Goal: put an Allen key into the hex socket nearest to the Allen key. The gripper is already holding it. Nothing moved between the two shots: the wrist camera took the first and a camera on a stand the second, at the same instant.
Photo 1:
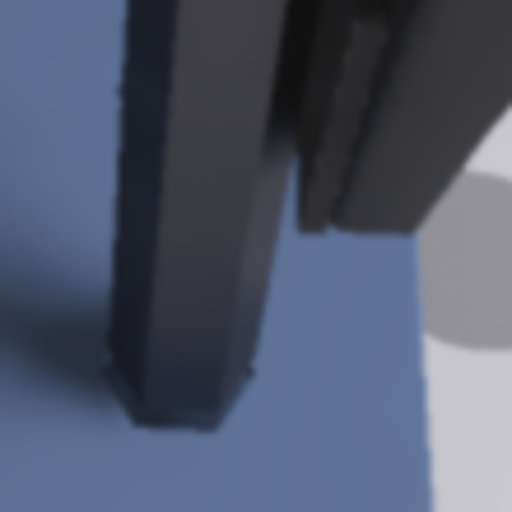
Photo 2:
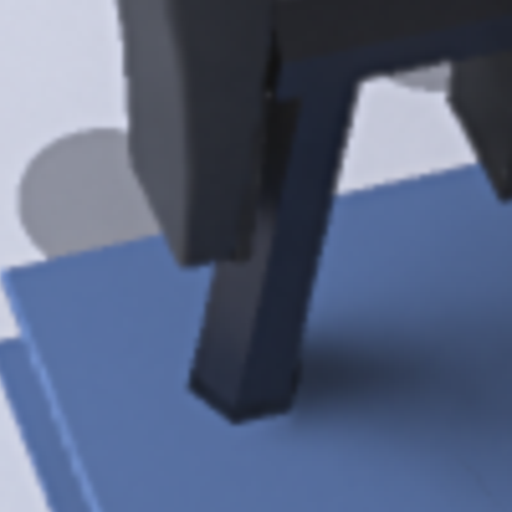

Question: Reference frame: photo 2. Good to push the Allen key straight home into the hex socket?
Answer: Yes. It's lined up and straight, so slide it straight in.
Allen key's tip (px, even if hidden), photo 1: (181, 358)
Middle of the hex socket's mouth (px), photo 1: (176, 369)
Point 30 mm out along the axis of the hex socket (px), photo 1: (213, 90)
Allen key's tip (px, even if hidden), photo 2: (244, 364)
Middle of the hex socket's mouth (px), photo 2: (244, 375)
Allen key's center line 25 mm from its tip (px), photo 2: (281, 198)
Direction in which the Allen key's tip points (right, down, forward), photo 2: [-0.03, 0.56, 0.83]
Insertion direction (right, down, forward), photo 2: [-0.02, 0.56, 0.83]
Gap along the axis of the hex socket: 1.7 mm
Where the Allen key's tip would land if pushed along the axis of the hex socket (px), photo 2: (242, 375)
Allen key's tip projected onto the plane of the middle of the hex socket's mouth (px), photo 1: (179, 371)
